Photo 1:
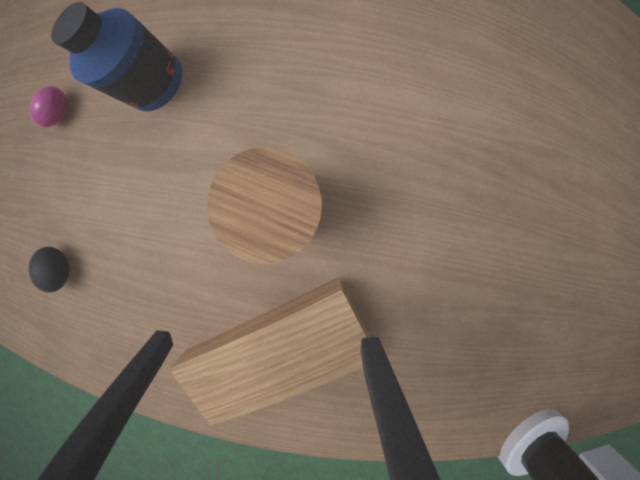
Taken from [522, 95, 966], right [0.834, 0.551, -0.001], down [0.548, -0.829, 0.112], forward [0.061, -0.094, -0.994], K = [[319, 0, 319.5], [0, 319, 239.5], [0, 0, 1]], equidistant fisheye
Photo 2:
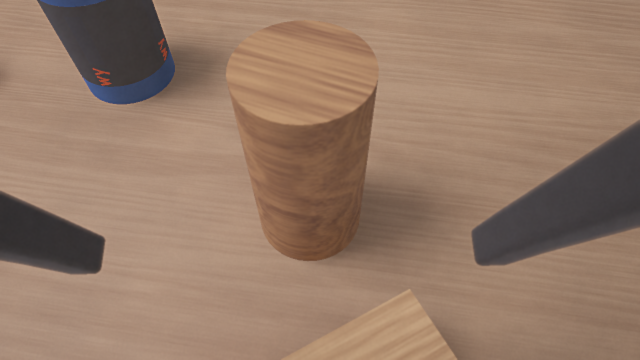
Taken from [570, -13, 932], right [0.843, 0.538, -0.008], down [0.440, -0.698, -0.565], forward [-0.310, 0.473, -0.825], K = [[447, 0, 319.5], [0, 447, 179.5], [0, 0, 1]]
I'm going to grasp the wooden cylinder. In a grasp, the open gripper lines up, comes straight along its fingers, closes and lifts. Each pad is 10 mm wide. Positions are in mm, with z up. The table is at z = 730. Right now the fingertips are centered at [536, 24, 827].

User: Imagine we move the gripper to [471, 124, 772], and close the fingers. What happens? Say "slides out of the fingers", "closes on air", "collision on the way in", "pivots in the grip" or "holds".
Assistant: closes on air

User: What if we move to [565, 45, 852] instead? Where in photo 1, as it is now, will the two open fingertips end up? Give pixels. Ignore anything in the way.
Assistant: [225, 366] and [451, 361]

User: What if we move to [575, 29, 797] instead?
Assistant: [251, 350] and [411, 348]
